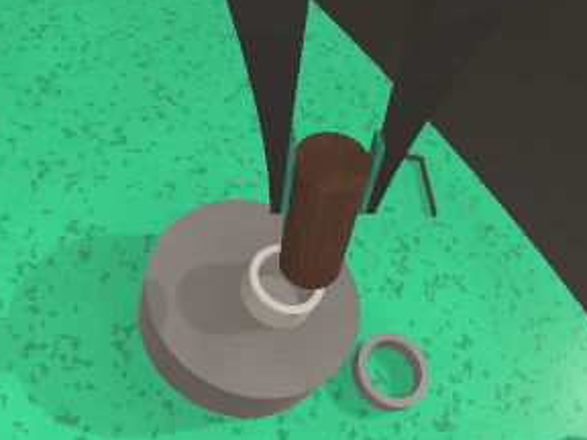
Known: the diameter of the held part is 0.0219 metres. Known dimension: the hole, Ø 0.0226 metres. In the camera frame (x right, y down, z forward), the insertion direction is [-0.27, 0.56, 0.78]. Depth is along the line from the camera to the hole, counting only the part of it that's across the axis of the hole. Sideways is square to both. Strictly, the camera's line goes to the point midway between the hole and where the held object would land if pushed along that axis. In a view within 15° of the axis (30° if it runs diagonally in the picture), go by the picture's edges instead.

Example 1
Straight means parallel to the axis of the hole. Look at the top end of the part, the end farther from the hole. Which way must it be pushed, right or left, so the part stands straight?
Right

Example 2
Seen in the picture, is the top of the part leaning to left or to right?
left

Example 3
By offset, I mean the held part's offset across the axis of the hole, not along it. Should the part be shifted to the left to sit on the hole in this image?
Yes

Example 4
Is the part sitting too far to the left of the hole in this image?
No

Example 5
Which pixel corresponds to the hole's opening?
(287, 277)

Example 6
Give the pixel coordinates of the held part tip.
(310, 262)

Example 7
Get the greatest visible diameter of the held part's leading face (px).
62

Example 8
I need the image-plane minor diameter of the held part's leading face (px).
53

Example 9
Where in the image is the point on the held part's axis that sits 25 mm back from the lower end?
(319, 220)

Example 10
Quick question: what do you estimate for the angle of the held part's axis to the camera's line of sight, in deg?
32

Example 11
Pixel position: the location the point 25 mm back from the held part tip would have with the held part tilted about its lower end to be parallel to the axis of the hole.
(337, 223)
